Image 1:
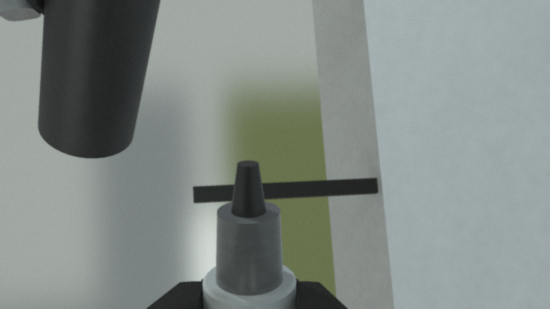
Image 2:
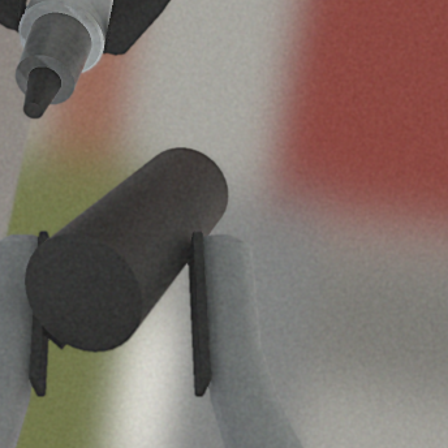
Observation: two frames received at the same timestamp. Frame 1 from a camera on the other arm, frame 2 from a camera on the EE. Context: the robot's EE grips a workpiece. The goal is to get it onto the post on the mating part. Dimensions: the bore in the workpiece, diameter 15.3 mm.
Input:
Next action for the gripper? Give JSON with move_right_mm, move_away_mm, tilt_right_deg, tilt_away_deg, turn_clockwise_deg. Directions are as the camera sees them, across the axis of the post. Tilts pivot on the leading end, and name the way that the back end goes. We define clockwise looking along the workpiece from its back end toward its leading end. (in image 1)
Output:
{"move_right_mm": 30.1, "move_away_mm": -13.1, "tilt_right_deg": -13, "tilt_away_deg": 26, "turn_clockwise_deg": 0}
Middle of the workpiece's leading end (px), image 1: (87, 129)
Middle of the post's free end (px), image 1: (248, 163)
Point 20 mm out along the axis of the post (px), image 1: (246, 56)
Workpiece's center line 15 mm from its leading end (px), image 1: (95, 65)
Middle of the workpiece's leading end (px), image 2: (184, 191)
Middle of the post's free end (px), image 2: (33, 111)
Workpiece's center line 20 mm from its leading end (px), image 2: (149, 226)
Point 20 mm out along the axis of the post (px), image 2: (4, 183)
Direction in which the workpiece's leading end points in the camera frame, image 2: [0.38, -0.31, 0.87]
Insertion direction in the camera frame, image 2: [0.16, -0.71, 0.69]
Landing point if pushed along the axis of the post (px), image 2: (186, 173)
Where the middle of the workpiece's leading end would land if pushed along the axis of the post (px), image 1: (89, 153)
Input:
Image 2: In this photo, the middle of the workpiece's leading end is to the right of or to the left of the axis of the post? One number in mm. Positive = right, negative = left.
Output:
32
